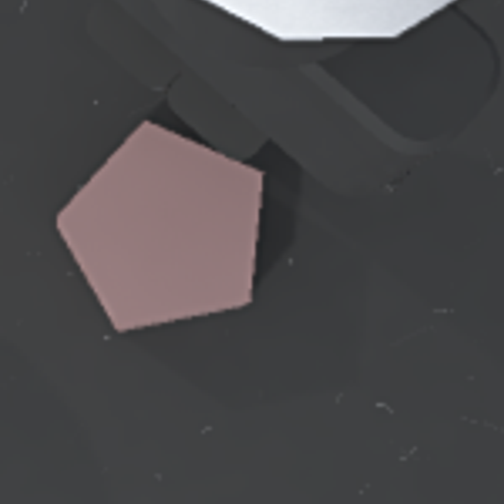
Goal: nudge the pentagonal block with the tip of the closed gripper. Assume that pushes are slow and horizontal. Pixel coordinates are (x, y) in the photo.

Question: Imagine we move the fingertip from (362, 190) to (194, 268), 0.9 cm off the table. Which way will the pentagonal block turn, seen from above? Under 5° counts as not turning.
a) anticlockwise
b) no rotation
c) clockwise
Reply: c
